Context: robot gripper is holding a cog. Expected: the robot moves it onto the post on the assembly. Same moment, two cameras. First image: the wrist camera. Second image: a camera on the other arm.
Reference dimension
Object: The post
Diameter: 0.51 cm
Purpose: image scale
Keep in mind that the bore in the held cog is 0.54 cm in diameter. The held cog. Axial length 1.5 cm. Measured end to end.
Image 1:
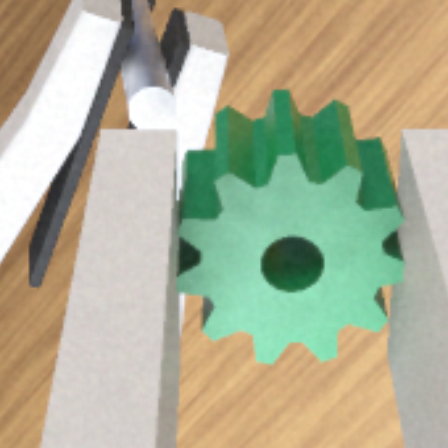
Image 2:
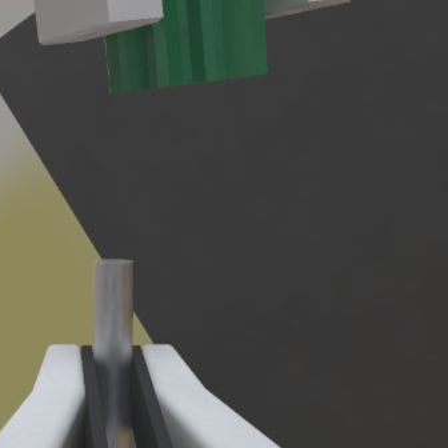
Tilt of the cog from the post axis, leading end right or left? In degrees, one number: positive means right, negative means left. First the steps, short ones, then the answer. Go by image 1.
Leading end at [285, 190]
10 mm back along its center line: [290, 239]
If it were straight, that would be at [304, 237]
The difference has a component of 14.7 px left
At about 11.54 px/mm, that's 14.7 / 11.54 = 1.3 mm
Its tail end leans asin(1.3 / 10) = 7° that way, so its leading end points right
Answer: 7
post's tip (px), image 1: [153, 109]
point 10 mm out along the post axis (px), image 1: [161, 146]
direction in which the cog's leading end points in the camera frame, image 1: [0.00, -0.48, 0.88]
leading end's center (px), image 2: [187, 83]
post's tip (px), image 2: [113, 261]
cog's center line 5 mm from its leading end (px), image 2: [184, 43]
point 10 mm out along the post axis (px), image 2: [114, 183]
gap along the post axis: 22.6 mm
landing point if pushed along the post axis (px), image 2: [184, 257]
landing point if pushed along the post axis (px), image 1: [249, 103]
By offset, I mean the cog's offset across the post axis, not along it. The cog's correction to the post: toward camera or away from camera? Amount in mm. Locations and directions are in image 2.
Toward camera, 4.9 mm.
